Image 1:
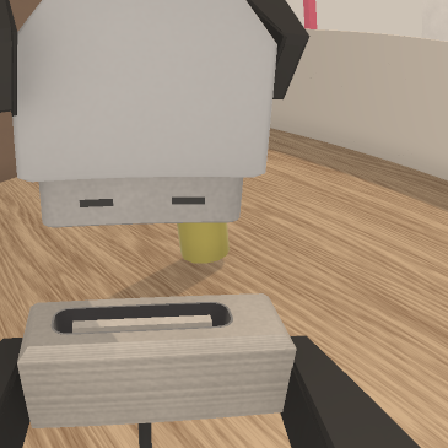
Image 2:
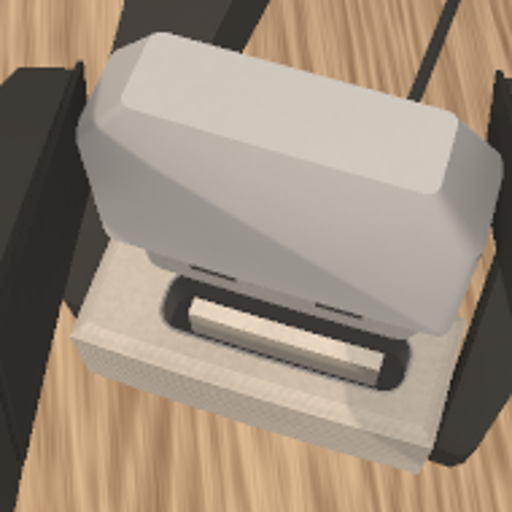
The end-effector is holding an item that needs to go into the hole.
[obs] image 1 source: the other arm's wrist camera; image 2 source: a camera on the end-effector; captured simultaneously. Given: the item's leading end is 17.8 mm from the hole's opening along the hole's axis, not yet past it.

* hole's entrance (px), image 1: [142, 317]
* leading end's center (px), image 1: [141, 215]
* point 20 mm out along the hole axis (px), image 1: [141, 202]
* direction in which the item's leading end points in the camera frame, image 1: [-0.04, 0.83, 0.56]
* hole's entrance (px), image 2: [285, 332]
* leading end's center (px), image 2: [286, 273]
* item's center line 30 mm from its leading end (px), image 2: [288, 123]
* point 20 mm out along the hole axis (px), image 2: [286, 265]
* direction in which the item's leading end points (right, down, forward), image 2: [-0.08, 0.56, 0.83]
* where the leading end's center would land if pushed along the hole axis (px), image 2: [285, 332]
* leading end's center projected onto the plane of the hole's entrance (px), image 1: [142, 317]

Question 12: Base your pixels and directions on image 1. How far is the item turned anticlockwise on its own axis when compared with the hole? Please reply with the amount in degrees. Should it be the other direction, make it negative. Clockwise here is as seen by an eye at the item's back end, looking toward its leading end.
0

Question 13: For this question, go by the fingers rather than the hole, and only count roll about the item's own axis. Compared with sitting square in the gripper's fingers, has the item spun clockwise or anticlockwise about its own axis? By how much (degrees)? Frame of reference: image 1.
clockwise, 17 degrees

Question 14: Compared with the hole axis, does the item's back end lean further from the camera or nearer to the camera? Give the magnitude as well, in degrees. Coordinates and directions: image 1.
0 degrees

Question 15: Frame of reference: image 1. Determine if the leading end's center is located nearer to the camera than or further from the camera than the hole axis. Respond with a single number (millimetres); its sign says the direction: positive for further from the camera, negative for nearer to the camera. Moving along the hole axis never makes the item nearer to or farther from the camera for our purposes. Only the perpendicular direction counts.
0

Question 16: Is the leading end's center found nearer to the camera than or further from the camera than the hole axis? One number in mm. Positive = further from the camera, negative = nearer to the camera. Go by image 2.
0

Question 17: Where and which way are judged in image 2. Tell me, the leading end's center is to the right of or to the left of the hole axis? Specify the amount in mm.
0 mm
